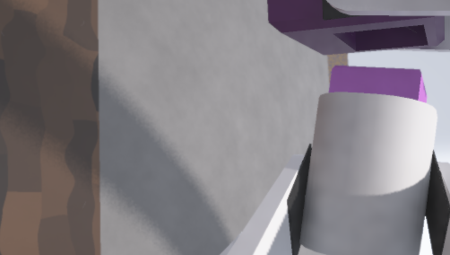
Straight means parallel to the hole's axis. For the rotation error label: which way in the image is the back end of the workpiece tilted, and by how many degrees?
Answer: Left, 8.4°

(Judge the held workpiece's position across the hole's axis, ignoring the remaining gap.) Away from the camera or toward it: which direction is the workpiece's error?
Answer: Toward the camera.

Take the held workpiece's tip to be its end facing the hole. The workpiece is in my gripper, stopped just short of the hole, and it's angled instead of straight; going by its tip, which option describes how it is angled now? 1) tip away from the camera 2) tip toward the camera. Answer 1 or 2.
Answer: 1

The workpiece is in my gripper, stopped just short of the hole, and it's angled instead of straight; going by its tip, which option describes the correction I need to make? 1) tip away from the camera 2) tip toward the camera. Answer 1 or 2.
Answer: 2

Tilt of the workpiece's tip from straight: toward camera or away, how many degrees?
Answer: Away, 9.1°
